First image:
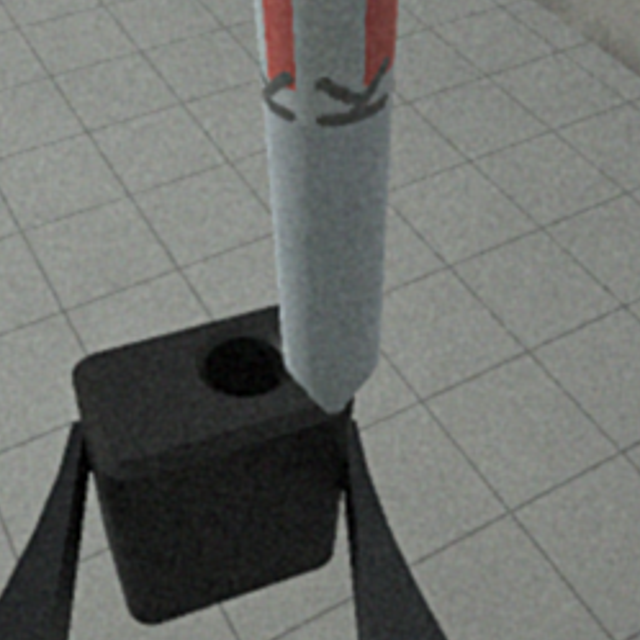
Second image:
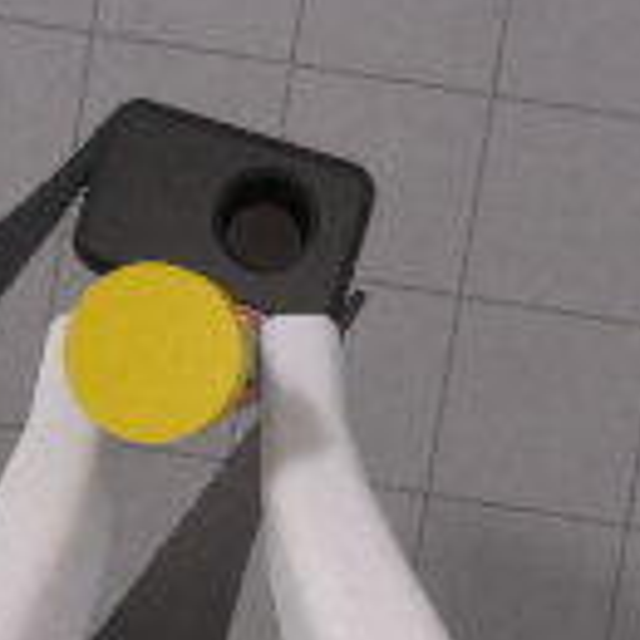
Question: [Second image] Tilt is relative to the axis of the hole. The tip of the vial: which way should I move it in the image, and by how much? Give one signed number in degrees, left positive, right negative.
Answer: 6°
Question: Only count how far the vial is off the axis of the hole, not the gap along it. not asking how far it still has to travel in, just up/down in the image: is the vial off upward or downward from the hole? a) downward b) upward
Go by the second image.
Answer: a
